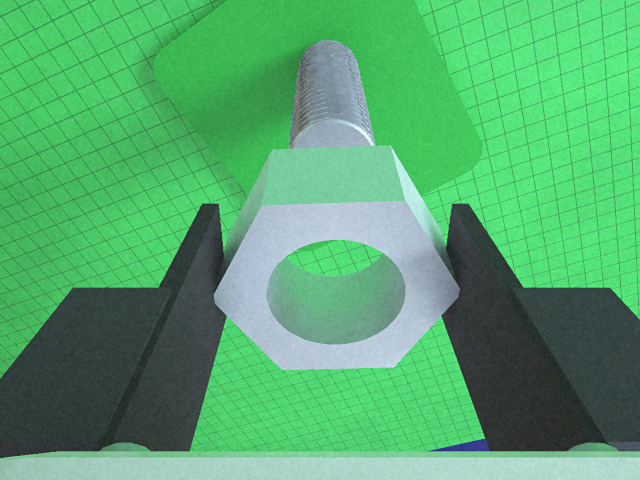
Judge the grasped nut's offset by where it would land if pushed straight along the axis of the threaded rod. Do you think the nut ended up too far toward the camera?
No

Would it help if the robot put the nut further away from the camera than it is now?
No
